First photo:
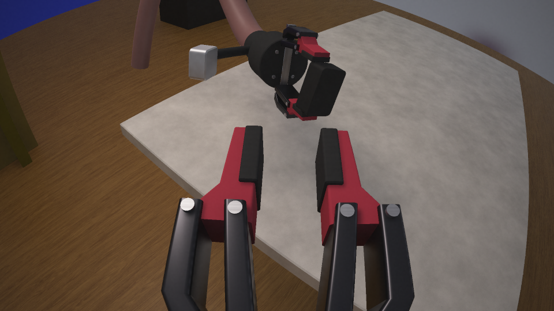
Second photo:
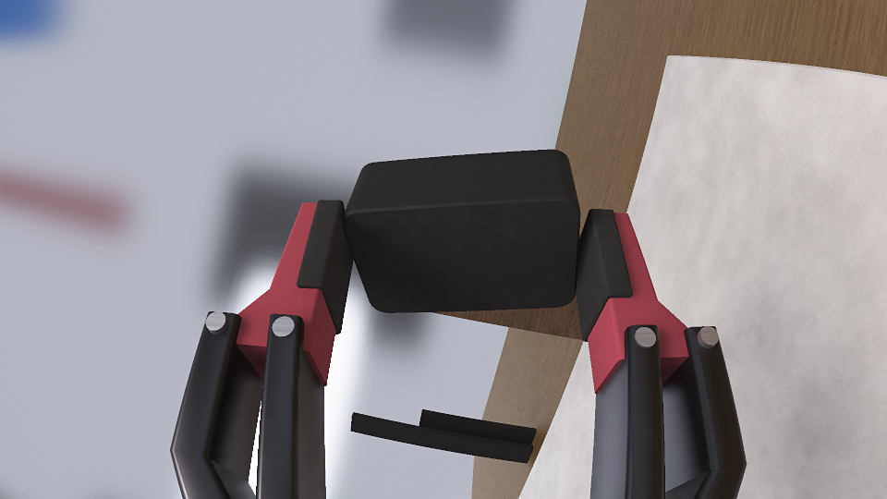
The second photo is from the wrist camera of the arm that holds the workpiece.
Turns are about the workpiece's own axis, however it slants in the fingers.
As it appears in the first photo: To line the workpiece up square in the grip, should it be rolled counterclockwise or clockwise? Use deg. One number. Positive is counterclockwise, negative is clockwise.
9

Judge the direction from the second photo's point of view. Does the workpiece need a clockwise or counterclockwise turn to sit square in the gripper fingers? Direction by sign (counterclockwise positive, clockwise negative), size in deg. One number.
-9

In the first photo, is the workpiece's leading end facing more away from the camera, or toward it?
Toward
